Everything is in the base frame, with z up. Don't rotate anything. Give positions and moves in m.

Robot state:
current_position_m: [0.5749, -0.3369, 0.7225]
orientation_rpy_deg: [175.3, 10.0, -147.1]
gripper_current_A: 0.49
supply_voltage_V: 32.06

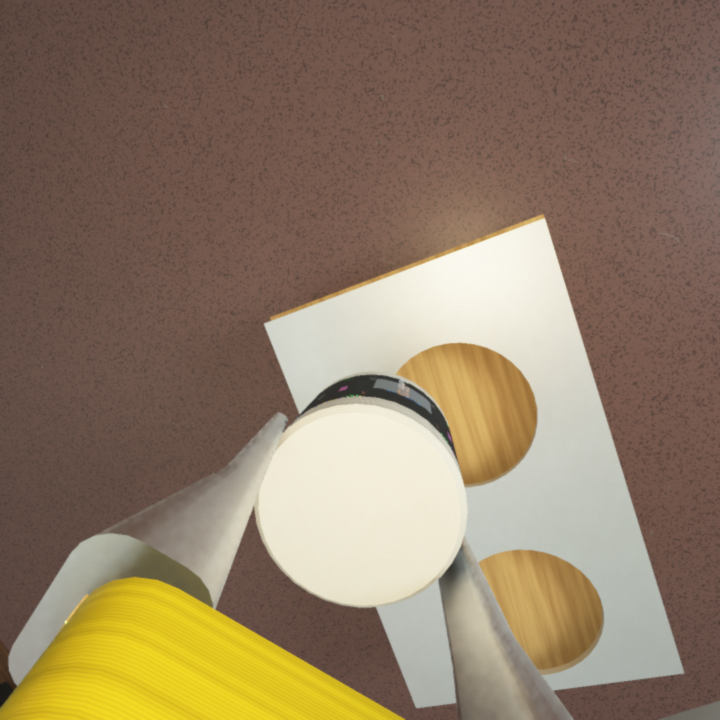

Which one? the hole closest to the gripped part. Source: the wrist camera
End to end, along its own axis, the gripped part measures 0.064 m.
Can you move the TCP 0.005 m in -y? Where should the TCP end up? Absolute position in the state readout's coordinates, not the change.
[0.5749, -0.3419, 0.7225]
